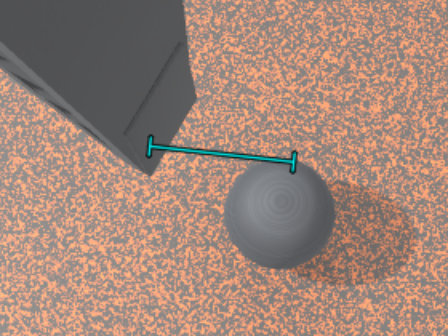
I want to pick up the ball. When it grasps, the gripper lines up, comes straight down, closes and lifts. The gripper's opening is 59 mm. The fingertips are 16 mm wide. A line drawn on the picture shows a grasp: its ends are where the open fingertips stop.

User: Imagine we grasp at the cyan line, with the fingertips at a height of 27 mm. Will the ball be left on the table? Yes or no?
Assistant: Yes
